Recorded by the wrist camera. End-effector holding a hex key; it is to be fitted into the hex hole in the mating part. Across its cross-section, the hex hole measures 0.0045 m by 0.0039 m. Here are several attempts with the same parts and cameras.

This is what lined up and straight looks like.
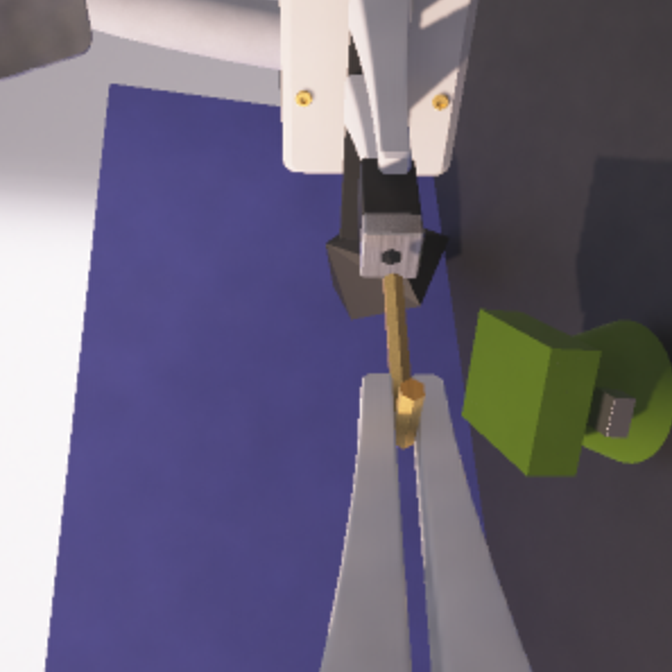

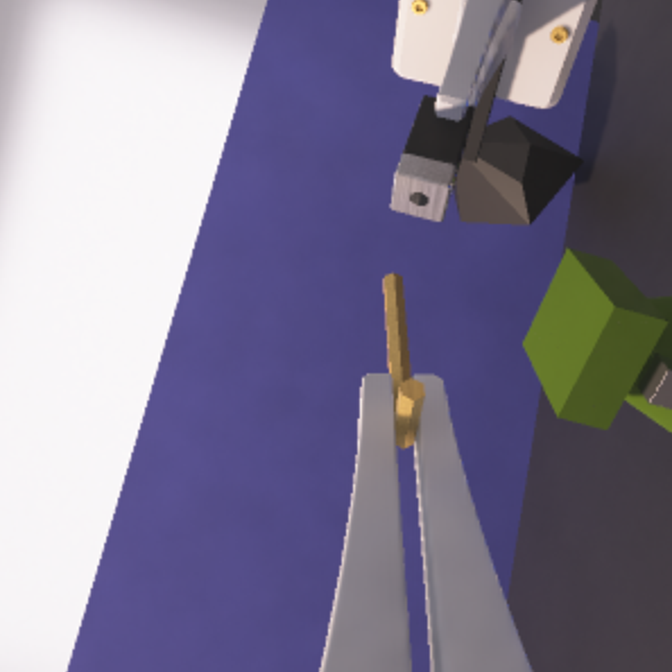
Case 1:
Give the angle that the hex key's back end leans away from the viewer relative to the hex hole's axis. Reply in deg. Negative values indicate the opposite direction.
-13

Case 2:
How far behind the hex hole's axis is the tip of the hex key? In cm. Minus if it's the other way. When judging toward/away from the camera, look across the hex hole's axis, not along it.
-0.15

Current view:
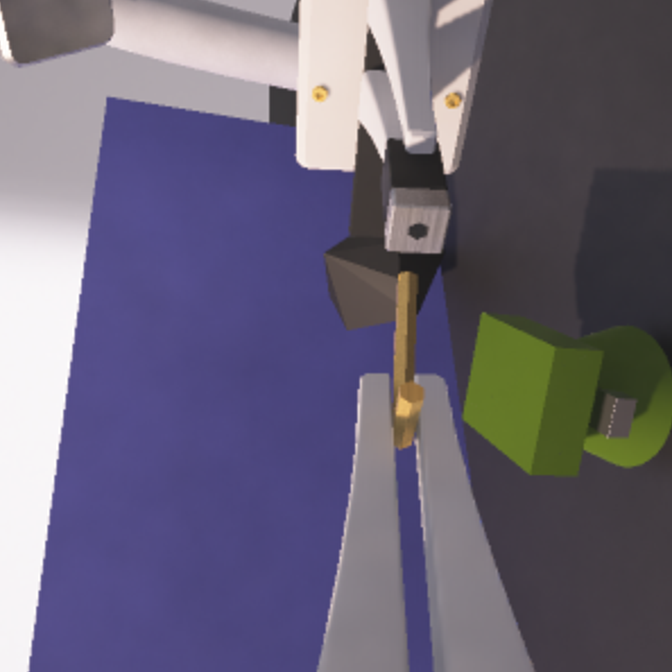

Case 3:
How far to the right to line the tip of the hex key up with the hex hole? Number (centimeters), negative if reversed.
0.30

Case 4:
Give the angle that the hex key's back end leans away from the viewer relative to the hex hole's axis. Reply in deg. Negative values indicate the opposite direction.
3

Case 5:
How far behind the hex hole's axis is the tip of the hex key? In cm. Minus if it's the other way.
0.04

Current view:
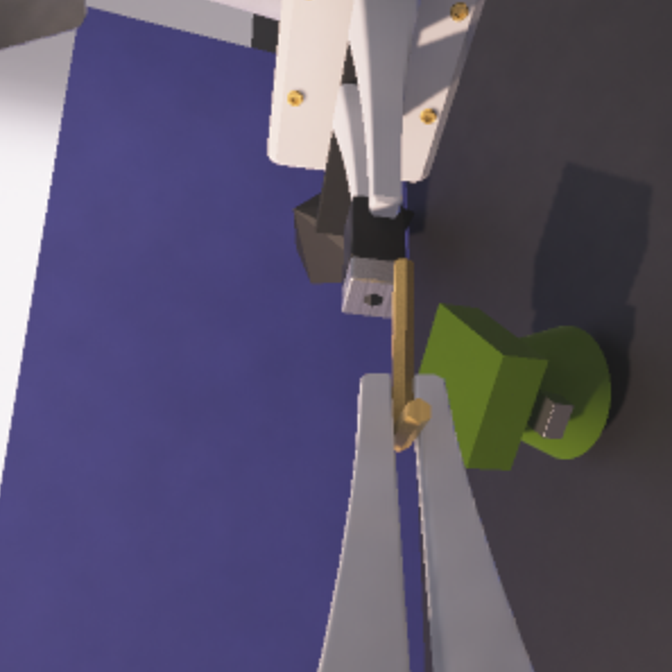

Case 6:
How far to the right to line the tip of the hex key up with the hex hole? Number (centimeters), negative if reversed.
-0.59

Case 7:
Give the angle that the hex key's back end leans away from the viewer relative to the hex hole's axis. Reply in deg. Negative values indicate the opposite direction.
6

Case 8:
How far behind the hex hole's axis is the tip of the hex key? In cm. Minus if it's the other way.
-1.60

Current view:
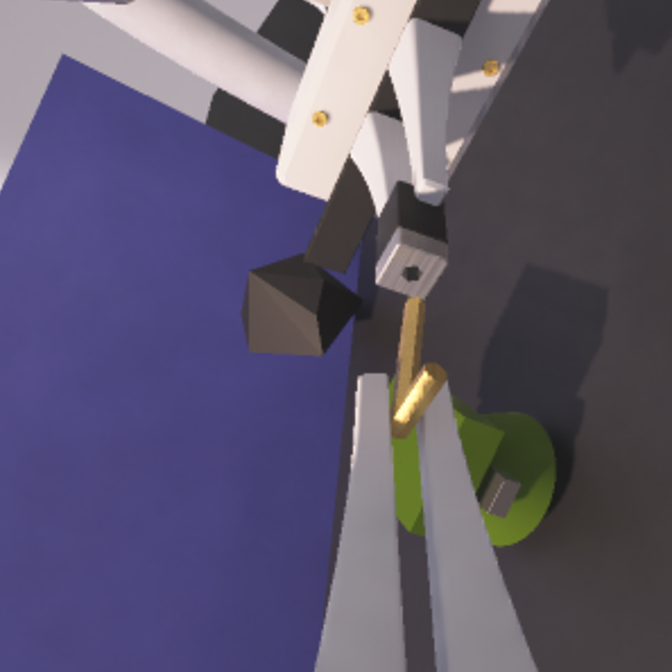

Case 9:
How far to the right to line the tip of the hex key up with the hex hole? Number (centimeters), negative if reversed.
-0.05

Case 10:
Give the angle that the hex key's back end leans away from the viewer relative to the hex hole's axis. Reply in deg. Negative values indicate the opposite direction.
-9

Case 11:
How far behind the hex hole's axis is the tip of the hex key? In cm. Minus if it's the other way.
-0.13

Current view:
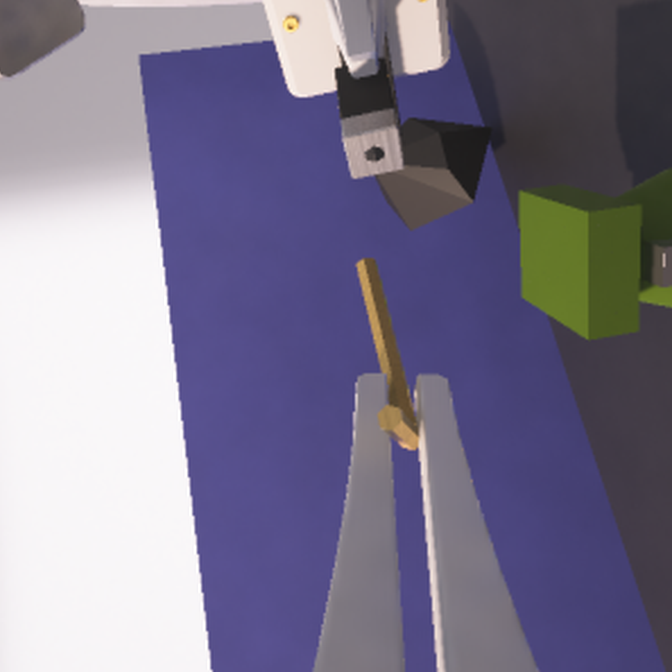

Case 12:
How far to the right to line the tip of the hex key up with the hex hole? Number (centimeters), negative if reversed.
0.46

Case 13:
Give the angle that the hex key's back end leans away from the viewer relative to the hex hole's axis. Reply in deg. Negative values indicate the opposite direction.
9

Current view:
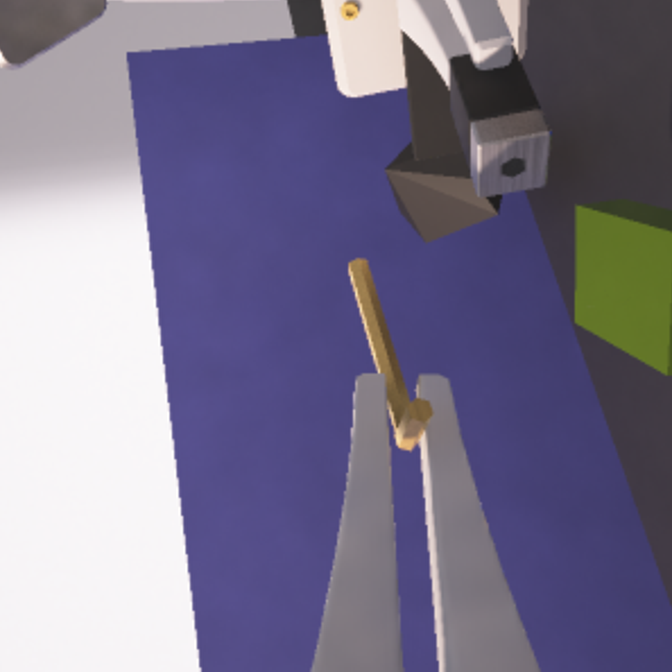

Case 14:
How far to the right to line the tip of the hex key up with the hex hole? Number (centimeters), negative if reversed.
2.88

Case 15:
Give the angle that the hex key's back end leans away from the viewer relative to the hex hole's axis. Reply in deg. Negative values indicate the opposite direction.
10

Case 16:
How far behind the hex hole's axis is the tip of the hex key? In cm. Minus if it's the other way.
1.21

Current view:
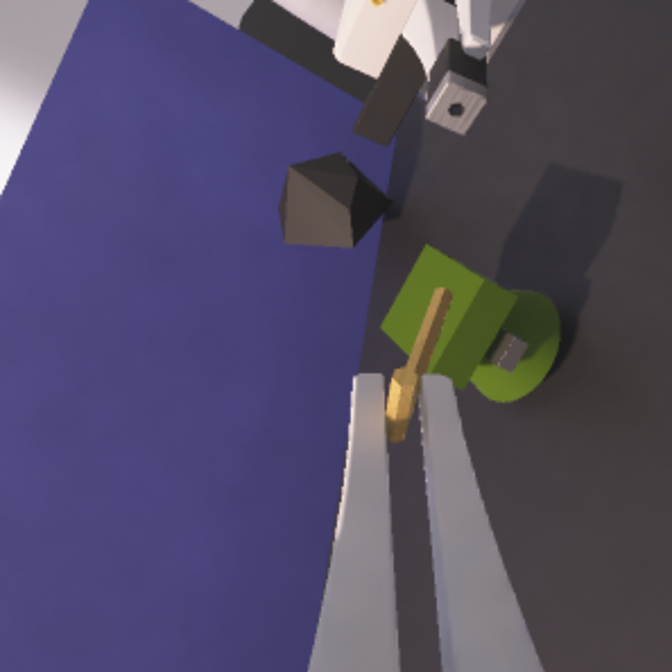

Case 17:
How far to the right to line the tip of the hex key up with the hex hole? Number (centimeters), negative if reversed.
0.19

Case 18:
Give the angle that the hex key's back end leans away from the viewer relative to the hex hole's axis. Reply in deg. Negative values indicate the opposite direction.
-7

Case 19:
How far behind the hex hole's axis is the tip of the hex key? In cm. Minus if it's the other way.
-0.12
